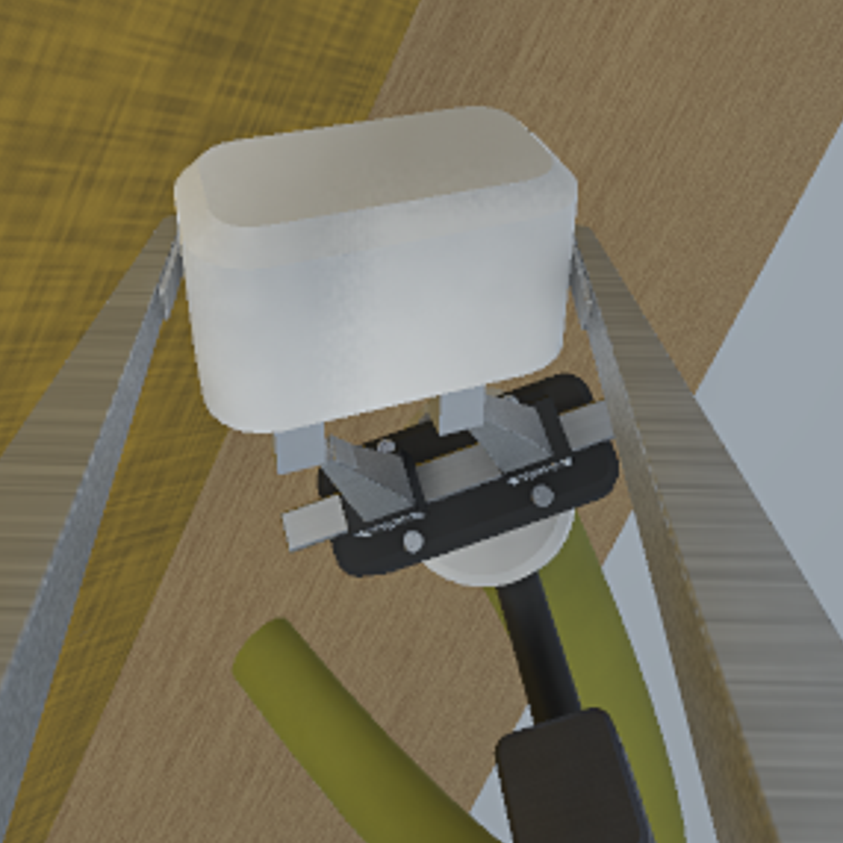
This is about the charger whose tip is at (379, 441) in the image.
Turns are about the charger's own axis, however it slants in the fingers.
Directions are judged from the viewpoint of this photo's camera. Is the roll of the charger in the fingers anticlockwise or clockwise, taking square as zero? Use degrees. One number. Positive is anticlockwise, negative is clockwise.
18
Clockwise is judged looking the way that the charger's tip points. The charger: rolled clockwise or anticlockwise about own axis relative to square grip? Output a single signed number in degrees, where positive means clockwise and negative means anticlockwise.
-18
